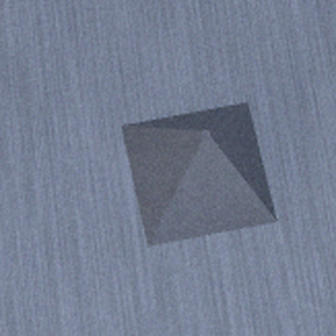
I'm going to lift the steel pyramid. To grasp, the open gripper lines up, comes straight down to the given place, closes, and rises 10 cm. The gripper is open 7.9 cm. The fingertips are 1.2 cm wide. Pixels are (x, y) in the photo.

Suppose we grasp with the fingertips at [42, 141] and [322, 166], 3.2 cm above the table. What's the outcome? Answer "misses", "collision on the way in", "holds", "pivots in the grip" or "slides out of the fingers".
misses
